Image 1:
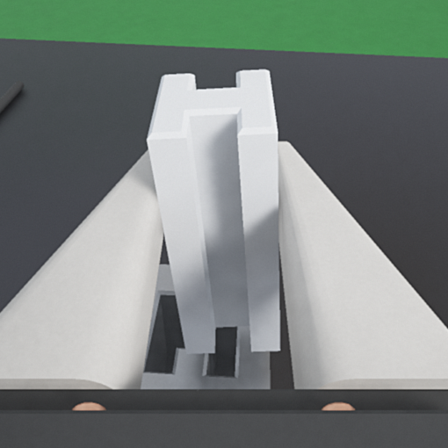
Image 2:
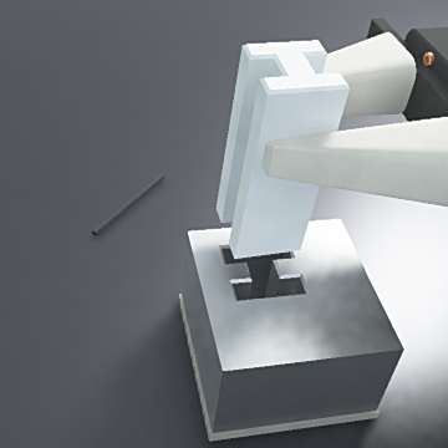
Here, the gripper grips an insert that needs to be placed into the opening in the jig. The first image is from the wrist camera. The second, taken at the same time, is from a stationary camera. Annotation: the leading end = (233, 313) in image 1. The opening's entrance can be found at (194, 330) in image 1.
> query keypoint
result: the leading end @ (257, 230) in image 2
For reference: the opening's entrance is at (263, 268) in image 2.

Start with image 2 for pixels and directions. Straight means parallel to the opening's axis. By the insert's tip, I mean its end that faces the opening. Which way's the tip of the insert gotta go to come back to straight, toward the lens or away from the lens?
Toward
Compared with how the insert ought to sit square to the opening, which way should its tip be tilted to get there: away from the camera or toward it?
Toward it
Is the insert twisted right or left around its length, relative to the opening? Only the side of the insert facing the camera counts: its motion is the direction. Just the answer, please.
right
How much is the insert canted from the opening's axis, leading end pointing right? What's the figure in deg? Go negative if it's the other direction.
-2
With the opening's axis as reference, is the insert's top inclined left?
no
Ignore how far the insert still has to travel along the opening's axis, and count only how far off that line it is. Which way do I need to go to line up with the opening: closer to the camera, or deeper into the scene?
Closer to the camera.
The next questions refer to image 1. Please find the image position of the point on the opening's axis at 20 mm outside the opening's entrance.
(192, 289)
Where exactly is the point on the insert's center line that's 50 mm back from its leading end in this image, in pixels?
(222, 192)
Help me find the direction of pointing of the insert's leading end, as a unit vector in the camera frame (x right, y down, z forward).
[0.06, 0.84, 0.54]
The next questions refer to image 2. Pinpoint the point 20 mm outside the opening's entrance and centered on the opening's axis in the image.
(270, 232)
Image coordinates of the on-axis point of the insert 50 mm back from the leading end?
(279, 133)
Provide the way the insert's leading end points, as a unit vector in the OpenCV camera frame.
[-0.09, 0.71, 0.70]
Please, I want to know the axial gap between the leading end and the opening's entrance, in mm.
9.1 mm
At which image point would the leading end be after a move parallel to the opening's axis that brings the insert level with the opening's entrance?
(254, 246)
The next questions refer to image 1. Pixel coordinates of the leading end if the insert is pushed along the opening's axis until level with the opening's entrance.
(232, 331)
